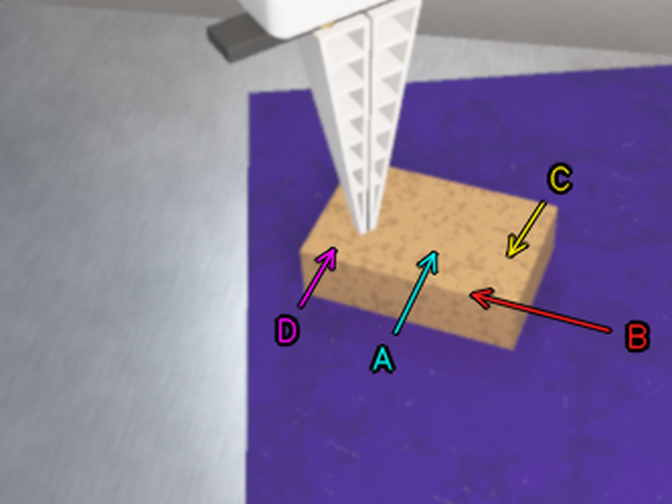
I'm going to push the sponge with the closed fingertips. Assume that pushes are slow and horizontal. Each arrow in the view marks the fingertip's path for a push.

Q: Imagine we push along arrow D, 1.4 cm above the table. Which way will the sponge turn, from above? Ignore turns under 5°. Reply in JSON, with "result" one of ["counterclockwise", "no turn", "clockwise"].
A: {"result": "clockwise"}
